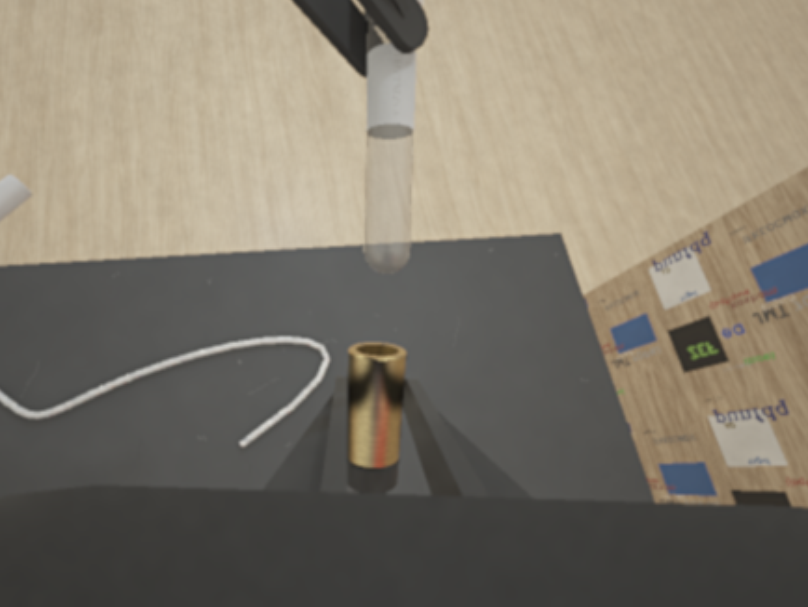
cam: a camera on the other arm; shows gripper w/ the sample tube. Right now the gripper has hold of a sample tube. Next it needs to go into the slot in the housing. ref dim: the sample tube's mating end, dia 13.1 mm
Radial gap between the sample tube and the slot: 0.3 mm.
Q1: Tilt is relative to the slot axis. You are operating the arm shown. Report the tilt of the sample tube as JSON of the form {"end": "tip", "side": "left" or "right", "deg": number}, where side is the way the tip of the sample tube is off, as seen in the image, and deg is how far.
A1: {"end": "tip", "side": "right", "deg": 2}
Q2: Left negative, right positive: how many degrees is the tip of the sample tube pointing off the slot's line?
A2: 2°
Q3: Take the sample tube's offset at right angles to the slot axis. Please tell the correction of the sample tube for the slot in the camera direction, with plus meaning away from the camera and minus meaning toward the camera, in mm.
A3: +4.2 mm
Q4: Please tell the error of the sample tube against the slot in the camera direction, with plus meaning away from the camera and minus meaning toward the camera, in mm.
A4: -4.2 mm
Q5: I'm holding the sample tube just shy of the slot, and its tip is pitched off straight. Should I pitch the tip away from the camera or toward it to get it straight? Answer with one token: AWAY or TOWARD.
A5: AWAY
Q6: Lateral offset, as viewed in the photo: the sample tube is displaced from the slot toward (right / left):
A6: Right
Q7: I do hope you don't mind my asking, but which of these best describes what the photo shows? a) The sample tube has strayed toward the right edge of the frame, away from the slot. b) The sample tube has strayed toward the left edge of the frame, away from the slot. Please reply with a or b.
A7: a
